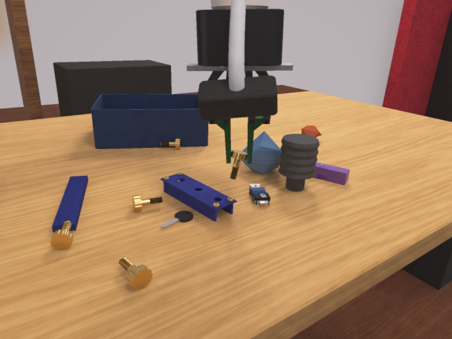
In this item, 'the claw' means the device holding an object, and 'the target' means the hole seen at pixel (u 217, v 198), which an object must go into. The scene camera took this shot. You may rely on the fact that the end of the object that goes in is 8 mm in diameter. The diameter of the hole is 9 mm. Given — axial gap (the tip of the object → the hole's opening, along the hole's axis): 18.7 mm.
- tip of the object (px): [232, 178]
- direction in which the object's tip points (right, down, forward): [-0.24, 0.94, 0.23]
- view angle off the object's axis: 76°
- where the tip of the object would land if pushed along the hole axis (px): [232, 193]
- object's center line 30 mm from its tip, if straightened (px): [233, 154]

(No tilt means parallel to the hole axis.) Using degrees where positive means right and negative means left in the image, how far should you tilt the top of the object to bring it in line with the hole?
-12°

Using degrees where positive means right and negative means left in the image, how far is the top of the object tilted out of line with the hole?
12°

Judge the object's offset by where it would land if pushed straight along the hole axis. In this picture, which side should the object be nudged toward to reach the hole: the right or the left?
It should be nudged toward the left.

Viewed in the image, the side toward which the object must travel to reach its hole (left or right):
Left

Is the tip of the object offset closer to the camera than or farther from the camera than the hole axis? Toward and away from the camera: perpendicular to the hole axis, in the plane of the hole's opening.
farther

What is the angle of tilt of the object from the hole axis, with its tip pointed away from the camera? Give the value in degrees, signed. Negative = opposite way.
-9
